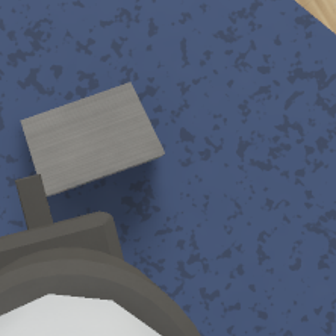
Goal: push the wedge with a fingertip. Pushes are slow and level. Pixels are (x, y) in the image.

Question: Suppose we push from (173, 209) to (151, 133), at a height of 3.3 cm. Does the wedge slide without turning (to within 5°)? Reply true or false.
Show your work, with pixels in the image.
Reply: In the image, it goes mostly up.
The center of mass is at (93, 149).
The push's line passes right of the center of mass.
Pushing up, right of the center of mass, turns it counterclockwise.
Answer: false
